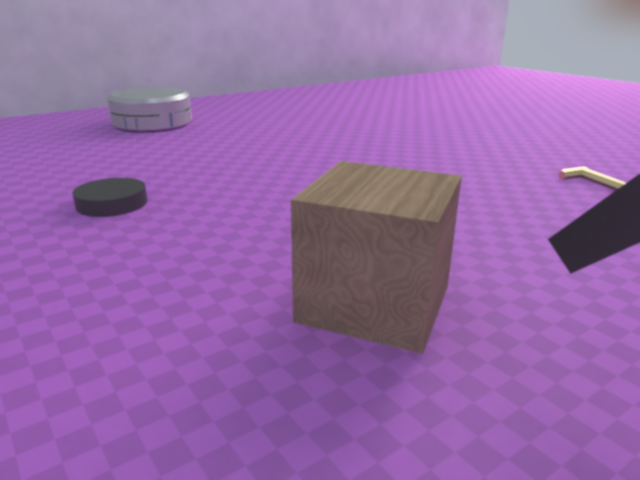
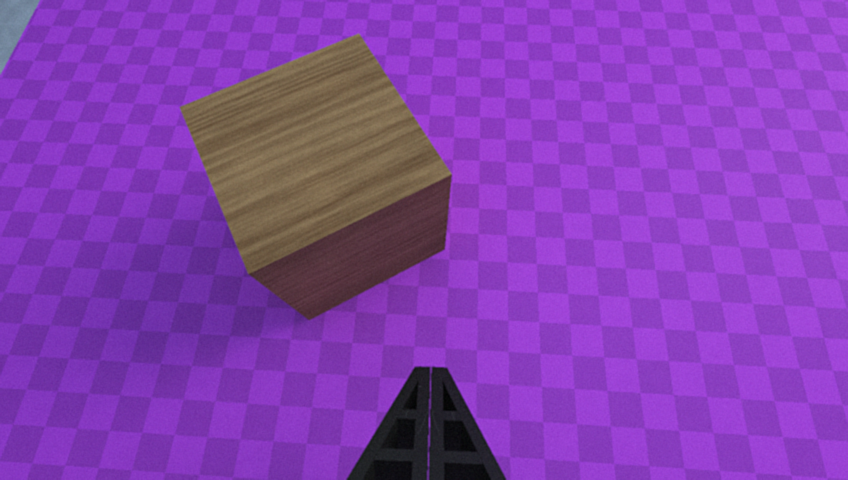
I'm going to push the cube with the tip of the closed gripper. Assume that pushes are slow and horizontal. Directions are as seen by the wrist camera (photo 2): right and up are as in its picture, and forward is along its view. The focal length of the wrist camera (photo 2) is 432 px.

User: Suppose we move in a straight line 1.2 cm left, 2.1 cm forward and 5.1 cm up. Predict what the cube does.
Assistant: It slides, and turns counterclockwise by about 15° (seen from above).

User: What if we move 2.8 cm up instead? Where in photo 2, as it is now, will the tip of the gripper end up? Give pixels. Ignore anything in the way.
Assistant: (430, 282)
